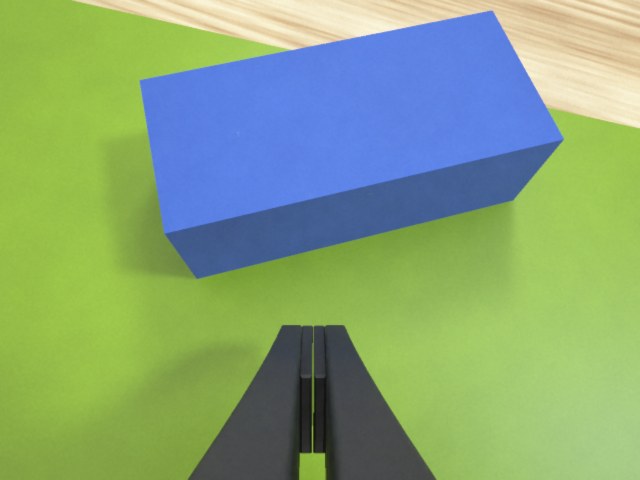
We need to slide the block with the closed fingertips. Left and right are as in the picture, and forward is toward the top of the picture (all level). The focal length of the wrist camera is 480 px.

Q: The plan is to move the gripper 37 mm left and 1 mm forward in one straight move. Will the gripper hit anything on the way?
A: No.

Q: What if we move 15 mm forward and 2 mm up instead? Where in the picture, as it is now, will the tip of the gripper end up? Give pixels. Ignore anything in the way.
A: (313, 292)

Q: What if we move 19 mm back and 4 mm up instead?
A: (312, 447)

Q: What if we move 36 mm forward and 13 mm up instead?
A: (313, 196)
